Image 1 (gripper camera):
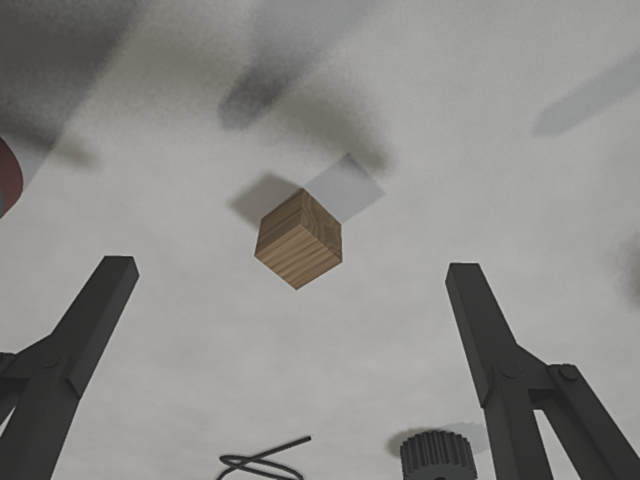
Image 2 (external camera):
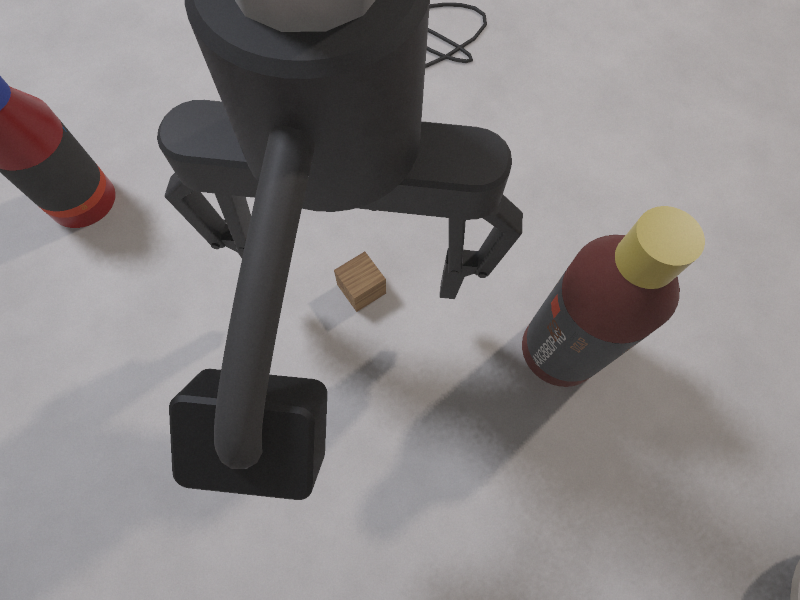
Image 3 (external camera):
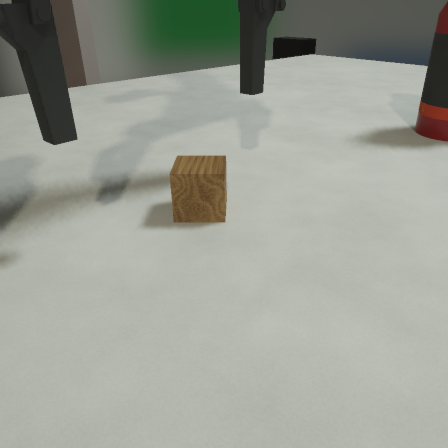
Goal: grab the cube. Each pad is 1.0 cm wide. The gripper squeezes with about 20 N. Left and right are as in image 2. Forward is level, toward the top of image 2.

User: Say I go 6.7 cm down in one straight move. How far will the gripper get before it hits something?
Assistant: About 4.9 cm
